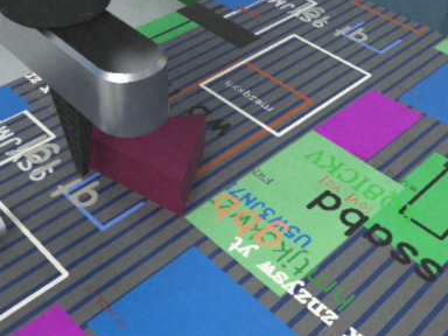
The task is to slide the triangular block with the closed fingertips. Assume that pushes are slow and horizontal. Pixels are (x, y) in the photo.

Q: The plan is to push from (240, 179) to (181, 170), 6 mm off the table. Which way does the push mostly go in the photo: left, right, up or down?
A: left

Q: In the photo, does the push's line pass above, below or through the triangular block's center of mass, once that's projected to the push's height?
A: Through it

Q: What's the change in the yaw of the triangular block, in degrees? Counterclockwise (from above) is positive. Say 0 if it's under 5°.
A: 0
